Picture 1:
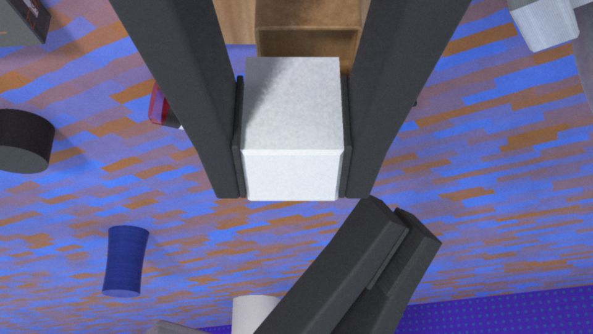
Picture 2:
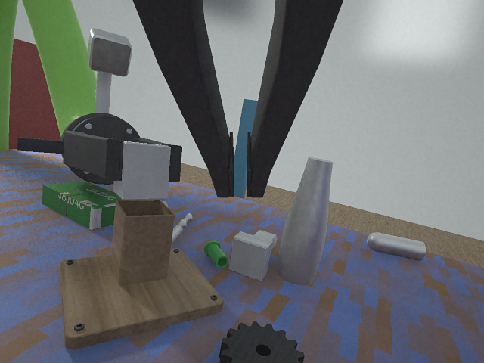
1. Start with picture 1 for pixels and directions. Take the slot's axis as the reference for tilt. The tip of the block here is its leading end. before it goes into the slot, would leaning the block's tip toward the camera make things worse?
no

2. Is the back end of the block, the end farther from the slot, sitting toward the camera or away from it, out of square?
Toward the camera

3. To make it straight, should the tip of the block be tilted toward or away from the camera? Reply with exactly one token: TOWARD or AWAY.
TOWARD

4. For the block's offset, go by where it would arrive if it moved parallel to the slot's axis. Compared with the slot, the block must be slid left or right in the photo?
Right

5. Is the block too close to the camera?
No.

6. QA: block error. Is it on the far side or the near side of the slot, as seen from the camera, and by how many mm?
Far side, 1 mm

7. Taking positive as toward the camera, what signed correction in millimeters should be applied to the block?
+1 mm
